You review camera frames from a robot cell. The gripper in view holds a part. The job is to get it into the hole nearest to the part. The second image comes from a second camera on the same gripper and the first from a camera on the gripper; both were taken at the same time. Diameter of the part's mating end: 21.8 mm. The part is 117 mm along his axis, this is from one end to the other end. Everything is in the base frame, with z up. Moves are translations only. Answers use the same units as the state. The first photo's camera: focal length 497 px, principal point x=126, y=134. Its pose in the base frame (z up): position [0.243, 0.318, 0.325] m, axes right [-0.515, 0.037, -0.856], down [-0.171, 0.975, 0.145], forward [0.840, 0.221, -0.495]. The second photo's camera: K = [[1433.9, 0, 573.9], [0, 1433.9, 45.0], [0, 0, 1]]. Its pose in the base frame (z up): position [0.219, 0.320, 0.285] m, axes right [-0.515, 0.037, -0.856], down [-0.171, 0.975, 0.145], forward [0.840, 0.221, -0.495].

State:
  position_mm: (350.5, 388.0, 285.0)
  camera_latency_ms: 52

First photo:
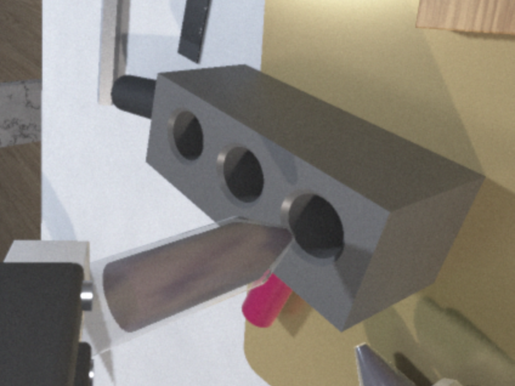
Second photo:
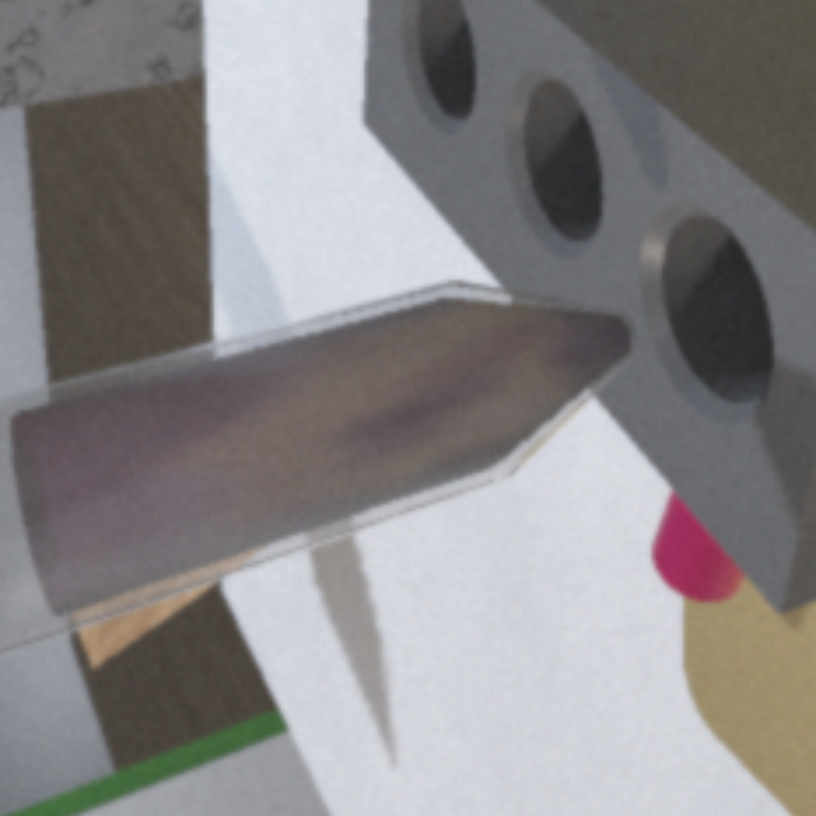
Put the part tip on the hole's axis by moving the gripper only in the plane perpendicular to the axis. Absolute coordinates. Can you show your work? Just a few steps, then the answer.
Now at (350.5, 388.0, 285.0)
Move by (0.0, 0.1, 0.0)
x: 350.5 + 0.0 = 350.5
y: 388.0 + 0.1 = 388.1
z: 285.0 + 0.0 = 285.0
=> (350.5, 388.1, 285.0)
